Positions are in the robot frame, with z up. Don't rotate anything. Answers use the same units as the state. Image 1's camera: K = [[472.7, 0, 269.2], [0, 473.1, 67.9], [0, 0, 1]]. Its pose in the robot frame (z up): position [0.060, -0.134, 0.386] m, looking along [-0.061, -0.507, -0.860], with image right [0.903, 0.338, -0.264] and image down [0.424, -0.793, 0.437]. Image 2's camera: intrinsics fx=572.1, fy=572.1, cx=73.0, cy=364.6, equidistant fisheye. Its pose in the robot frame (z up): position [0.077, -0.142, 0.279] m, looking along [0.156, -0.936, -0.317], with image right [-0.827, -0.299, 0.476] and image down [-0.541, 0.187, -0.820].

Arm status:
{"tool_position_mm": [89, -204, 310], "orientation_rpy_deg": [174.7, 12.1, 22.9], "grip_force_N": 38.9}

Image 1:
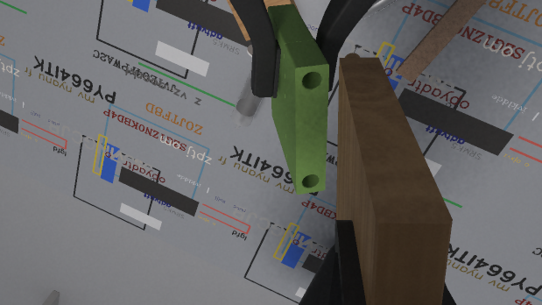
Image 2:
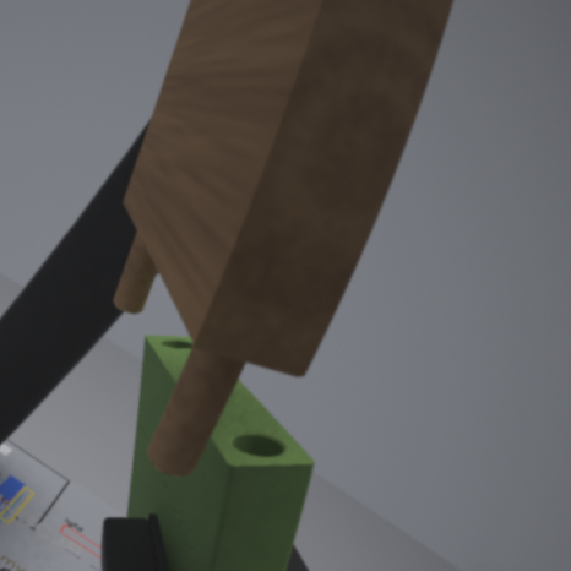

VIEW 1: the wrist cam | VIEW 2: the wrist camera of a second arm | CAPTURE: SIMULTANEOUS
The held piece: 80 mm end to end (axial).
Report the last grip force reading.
38.9 N
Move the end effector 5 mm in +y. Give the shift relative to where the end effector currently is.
[0, 5, 0]
